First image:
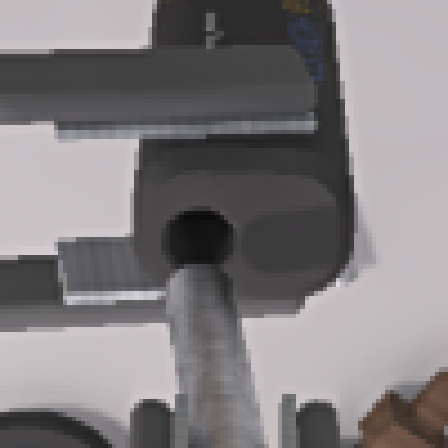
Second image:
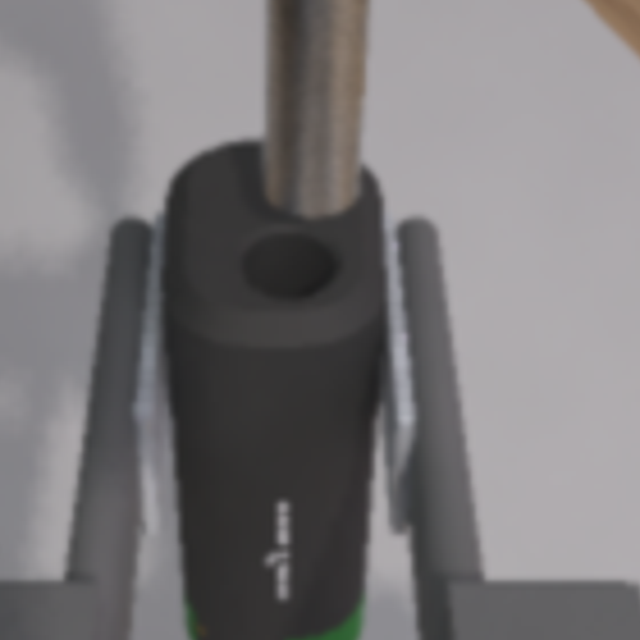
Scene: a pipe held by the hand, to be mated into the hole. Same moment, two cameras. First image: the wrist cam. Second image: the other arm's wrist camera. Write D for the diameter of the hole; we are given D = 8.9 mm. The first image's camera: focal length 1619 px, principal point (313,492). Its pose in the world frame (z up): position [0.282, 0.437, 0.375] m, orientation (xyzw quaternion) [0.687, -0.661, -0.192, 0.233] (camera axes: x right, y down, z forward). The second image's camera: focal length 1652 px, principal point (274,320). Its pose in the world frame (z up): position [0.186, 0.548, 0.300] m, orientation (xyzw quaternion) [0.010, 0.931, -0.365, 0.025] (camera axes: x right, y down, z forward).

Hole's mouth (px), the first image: (200,242)
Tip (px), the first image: (199,294)
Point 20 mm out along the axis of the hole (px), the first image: (197,327)
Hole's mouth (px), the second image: (288,260)
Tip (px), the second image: (311,187)
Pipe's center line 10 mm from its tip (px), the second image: (314,93)
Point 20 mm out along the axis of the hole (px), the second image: (290,95)
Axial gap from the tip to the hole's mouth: 9.3 mm
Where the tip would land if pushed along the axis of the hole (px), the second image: (309,260)
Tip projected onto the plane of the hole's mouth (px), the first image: (201,256)

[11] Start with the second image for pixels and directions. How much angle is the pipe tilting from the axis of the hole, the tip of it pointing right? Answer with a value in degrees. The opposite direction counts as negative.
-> -1

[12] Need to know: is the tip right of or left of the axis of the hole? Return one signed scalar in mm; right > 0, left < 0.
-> 2.0

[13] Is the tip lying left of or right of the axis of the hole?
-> Right

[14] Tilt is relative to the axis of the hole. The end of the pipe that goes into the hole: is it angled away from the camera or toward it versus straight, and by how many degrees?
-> Toward the camera, 7°

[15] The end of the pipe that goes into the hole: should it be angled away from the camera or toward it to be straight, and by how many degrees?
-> Away from the camera, 7°
